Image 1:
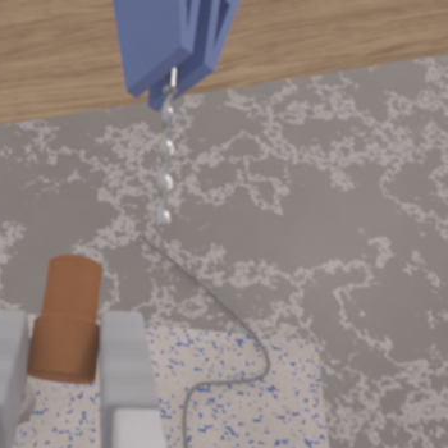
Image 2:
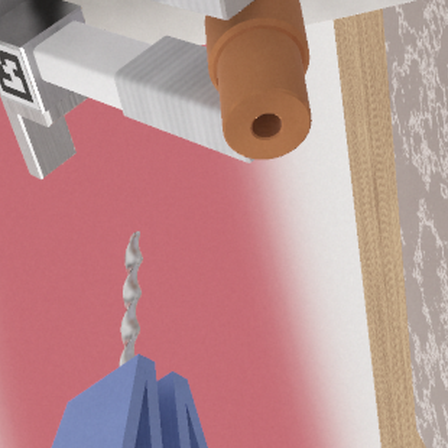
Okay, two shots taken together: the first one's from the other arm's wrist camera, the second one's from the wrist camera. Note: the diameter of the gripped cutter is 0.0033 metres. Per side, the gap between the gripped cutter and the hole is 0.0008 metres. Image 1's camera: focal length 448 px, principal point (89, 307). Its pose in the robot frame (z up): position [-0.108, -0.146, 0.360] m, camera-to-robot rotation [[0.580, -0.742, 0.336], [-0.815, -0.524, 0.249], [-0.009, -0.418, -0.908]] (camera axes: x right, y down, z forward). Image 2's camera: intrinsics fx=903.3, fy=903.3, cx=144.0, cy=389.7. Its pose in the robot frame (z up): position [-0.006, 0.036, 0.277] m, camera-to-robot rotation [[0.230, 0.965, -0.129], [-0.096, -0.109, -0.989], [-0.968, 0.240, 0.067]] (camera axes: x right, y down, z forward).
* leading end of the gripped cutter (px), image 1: (162, 225)
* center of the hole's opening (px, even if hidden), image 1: (75, 264)
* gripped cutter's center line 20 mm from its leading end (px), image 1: (167, 141)
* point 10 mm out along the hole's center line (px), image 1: (80, 230)
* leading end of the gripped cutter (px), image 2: (134, 237)
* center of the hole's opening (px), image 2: (267, 126)
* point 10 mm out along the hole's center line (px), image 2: (272, 168)
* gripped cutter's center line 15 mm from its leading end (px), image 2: (132, 298)
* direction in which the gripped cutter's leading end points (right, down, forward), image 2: [0.03, -0.81, 0.59]
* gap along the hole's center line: 1 mm
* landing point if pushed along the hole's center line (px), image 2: (134, 234)
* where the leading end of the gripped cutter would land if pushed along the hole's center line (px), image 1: (162, 228)
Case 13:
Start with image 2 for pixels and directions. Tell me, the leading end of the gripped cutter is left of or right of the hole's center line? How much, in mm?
24 mm left
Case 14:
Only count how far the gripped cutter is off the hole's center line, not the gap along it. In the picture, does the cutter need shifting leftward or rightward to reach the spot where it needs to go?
It needs shifting rightward.
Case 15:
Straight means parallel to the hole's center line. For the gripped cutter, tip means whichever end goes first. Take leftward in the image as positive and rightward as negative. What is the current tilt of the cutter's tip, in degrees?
-2°
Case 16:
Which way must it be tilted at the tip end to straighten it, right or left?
left
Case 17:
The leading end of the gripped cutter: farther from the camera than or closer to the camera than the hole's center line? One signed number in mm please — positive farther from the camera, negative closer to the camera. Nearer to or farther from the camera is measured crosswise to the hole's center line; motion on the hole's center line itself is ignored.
+22
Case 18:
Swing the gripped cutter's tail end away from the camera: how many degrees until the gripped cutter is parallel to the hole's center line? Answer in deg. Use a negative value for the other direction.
+1
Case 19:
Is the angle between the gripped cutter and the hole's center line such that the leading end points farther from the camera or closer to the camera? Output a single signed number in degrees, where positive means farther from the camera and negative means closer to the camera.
+1
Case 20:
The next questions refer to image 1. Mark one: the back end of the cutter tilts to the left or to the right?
left
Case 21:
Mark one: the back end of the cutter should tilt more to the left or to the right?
right
